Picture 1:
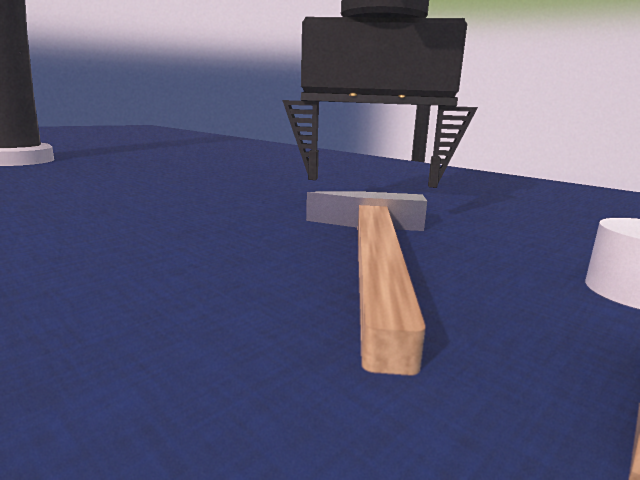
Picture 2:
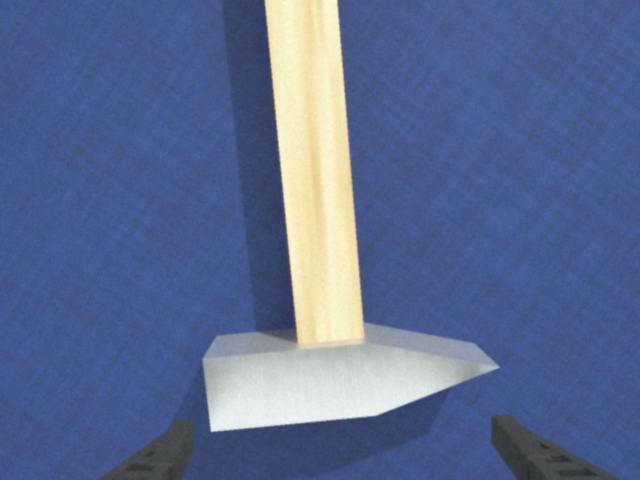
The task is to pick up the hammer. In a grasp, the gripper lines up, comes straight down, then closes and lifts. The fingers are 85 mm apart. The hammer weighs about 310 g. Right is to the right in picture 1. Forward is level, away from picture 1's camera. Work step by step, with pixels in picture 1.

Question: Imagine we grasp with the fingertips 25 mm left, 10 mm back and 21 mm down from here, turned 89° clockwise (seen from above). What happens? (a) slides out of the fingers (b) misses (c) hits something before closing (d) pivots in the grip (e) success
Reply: Open fingertips: [332, 225] and [342, 199]
Their height above the table: 9 mm
Way in: clear.
The fingers overlap it by 14 mm from their tips.
Width at the pads: 15 mm
Once gripped, the pads press on it about 15° from head-on.
Weight: about 310 g
Center of mass: [376, 214], 31 mm horizontally from the middle of where it's gripped
The pads can hold that.
Answer: e
